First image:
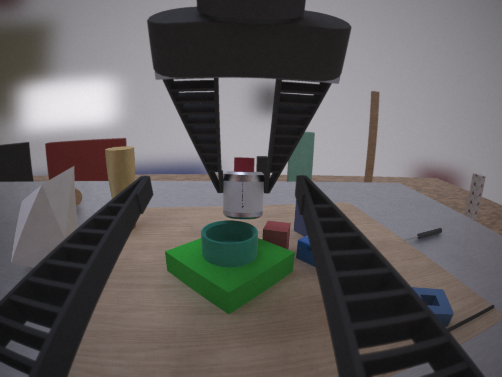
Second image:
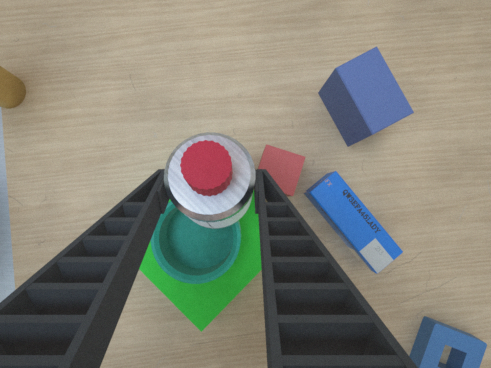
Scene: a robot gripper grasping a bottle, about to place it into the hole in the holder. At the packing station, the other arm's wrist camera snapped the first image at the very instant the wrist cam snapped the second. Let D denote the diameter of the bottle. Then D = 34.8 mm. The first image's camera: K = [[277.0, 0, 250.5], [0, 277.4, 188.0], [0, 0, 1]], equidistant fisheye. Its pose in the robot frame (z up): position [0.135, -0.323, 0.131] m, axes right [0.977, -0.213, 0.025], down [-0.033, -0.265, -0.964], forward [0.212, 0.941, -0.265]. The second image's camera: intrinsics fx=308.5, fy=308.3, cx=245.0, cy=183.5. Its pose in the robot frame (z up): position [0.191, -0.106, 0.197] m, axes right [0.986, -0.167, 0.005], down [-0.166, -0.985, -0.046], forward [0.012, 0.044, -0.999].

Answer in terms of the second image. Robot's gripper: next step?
Tilt the bottle's tail end 10.6 deg toward the bottom of the picture, pivoting on its leading end. Shift the bottle 0.0109 m to the left and 0.0225 m toward the bottom of the picture. Then slide it straight in.
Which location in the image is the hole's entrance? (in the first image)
[229, 230]
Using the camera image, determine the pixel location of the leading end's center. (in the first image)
[242, 216]
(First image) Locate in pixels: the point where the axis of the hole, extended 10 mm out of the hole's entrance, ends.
[229, 219]
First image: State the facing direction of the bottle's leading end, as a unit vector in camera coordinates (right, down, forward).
[-0.03, 1.00, 0.08]
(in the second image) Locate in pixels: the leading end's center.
[216, 193]
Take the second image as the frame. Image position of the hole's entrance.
[195, 238]
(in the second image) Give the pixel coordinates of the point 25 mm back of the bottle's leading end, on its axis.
[212, 182]
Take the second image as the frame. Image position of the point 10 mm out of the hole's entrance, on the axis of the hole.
[192, 241]
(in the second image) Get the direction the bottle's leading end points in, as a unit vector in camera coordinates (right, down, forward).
[-0.02, 0.23, 0.97]
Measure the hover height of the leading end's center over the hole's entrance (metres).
0.0042 m
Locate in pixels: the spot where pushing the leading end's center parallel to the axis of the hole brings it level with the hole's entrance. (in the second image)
[217, 194]
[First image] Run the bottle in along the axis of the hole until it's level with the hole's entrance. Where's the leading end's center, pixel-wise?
[242, 220]
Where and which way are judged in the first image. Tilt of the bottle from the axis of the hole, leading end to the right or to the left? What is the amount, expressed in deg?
Left, 0.9 deg
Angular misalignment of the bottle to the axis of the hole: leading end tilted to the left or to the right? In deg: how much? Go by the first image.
Left, 0.9 deg
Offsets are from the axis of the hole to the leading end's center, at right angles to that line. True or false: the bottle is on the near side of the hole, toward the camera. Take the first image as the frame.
False
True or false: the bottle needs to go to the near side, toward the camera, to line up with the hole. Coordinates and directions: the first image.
True
